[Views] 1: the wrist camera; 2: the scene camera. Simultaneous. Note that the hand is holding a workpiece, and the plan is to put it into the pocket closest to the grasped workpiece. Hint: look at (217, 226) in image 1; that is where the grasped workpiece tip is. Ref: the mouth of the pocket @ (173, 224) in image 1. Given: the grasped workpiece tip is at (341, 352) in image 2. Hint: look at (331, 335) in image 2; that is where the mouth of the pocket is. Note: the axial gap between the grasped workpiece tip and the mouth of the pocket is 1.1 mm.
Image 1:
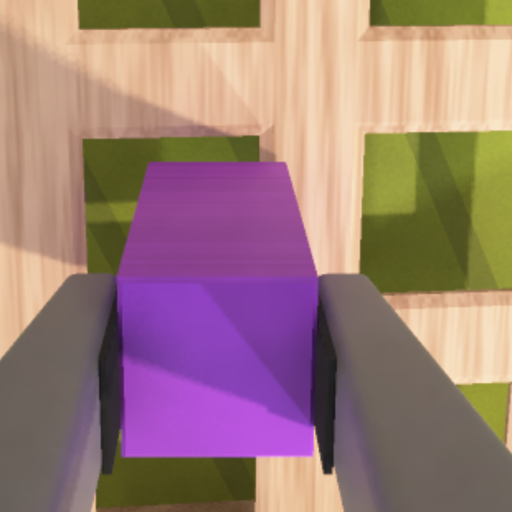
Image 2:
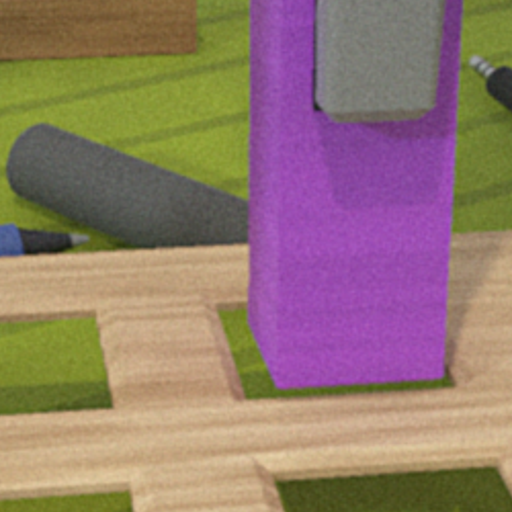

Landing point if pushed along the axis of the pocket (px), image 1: (216, 224)
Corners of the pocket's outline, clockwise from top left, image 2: (214, 294), (406, 284), (459, 379), (247, 392)
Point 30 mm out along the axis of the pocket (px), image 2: (342, 122)
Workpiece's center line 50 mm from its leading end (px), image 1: (217, 368)

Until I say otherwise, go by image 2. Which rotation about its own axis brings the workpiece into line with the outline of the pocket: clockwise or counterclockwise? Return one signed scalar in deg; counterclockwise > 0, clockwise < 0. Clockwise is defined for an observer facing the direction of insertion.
0
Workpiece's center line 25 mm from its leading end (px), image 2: (347, 166)
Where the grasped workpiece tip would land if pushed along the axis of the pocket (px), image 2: (341, 359)

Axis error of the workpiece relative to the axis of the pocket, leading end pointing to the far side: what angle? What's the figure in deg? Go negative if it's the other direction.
-5

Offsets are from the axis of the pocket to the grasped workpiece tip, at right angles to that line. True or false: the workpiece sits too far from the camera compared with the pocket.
False

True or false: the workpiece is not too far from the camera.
True
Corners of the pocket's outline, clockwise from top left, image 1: (82, 140), (260, 137), (258, 302), (88, 308)
